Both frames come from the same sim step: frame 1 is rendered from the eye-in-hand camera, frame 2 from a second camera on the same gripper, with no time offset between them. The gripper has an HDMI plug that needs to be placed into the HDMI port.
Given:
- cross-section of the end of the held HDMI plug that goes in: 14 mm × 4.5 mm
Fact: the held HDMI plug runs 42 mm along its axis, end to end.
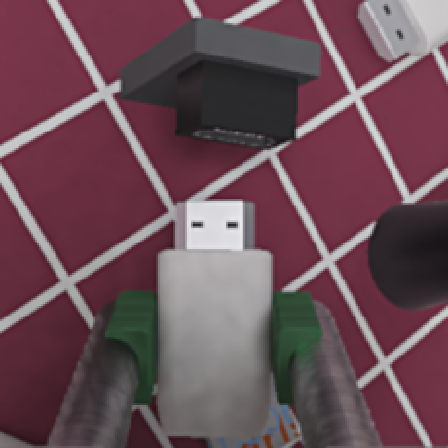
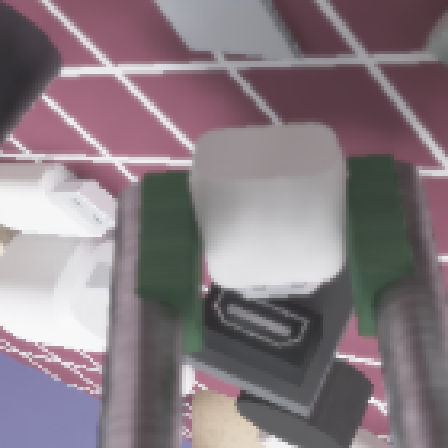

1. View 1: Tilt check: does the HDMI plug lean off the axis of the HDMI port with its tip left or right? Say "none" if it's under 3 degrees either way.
none
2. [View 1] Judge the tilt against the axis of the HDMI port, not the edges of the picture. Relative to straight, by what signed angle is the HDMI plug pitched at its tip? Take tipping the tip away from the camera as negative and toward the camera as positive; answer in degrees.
+2.1°
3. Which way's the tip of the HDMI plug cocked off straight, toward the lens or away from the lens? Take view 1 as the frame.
Toward
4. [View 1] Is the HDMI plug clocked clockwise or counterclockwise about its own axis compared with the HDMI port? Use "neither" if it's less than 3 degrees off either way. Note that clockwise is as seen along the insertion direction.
counterclockwise
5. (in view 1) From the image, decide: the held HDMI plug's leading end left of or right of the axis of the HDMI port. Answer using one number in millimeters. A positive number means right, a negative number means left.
-3.5
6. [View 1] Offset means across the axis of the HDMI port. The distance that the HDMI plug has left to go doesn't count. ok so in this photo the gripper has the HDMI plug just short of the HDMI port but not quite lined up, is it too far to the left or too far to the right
too far to the left
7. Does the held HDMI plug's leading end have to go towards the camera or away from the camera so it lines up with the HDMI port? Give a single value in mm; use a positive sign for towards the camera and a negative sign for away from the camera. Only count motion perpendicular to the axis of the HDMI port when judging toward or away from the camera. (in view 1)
+1.6
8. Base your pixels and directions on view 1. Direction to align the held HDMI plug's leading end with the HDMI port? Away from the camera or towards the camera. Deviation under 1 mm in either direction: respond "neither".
towards
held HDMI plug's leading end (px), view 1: (214,202)
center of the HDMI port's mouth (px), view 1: (236,137)
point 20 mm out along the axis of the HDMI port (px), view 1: (233,248)
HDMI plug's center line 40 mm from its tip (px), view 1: (213,425)
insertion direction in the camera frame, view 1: [0.03, -1.00, 0.06]
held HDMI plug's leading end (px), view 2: (278,283)
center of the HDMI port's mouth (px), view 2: (258,318)
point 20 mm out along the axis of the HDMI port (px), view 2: (254,274)
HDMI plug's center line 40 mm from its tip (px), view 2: (266,158)
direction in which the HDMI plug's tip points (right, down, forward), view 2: [0.02, 0.48, 0.88]
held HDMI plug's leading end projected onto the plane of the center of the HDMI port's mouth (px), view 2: (279,308)
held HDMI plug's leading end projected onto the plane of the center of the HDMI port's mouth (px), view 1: (216,139)
